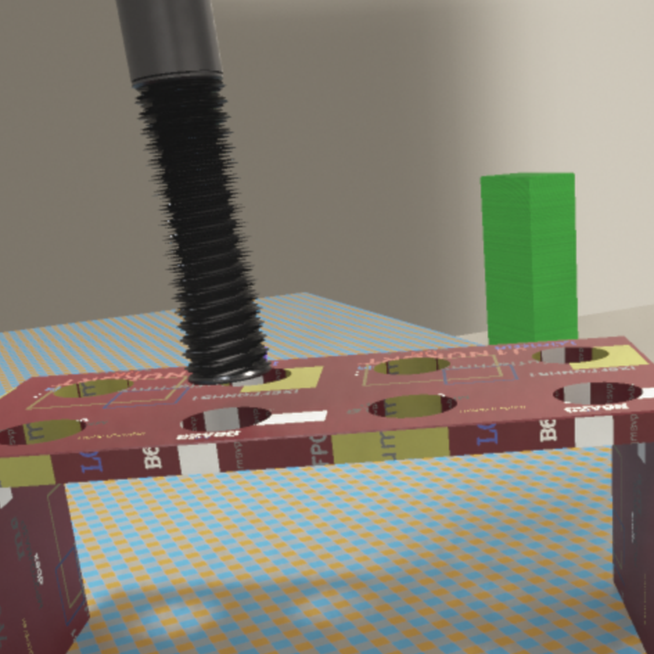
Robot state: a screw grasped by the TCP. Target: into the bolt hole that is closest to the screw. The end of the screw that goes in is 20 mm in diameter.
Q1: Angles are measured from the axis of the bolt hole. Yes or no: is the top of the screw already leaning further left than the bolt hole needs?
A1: yes
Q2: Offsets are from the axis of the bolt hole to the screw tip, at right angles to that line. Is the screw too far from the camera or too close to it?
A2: Too far from the camera, by 4 mm.
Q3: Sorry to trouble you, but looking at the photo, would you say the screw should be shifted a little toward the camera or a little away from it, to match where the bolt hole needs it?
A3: toward
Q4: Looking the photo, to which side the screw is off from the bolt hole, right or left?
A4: Right
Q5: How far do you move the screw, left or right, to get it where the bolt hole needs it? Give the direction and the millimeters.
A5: 2 mm left
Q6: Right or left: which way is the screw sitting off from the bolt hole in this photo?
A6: right
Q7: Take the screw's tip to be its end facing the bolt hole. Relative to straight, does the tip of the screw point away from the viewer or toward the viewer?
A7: toward
